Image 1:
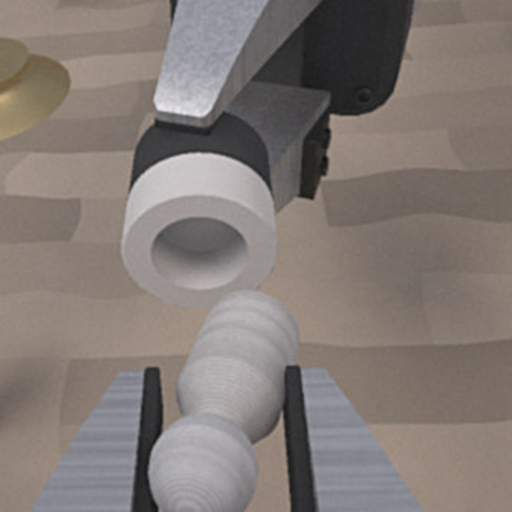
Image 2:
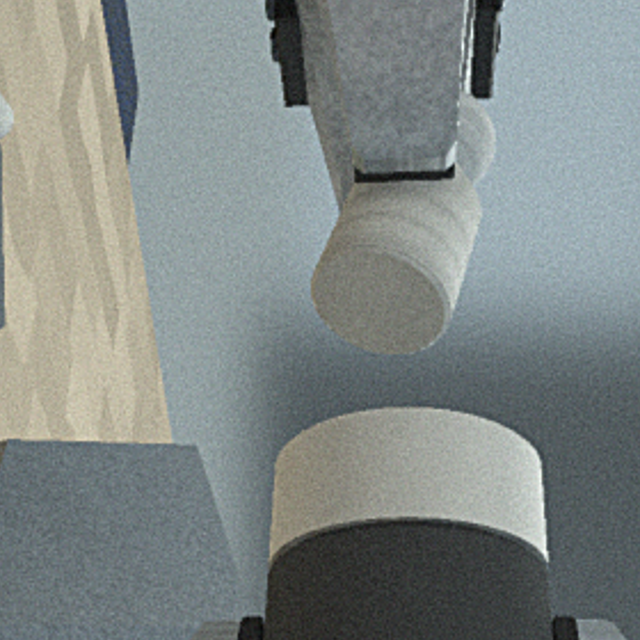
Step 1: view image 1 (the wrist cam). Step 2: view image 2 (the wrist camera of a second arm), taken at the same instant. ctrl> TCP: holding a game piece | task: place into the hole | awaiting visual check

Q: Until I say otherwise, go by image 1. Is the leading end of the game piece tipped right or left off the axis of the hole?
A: Right
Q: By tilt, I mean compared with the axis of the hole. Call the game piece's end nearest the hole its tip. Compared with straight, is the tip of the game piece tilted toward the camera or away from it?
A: The tip is tilted 14° away from the camera.
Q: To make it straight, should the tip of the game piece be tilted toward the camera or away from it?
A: The tip should be tilted 14° toward the camera.
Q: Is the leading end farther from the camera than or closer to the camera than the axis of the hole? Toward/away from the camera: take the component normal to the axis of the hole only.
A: Farther
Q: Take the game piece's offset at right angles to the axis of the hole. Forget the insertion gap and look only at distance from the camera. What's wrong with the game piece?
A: Too far from the camera.
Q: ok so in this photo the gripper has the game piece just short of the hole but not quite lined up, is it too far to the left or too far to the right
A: too far to the right
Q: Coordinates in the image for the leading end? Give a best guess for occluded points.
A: [252, 329]
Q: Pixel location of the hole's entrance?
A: [199, 254]
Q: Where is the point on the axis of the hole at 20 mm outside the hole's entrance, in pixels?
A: [197, 357]
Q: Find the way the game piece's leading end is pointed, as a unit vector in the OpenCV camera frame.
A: [0.24, -0.35, 0.90]
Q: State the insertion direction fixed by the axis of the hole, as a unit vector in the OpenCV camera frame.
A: [0.00, -0.57, 0.82]
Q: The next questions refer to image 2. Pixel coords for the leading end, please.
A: [378, 305]
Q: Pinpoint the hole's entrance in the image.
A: [408, 468]
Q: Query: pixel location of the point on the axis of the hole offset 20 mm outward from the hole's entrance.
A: [408, 288]
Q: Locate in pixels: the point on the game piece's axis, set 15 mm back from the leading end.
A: [415, 209]
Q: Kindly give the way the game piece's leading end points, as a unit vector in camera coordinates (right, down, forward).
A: [-0.23, 0.64, -0.73]
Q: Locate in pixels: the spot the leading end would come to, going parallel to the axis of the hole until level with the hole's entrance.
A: [376, 429]
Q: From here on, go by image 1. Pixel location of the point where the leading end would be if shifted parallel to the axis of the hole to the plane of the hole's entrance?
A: [249, 266]
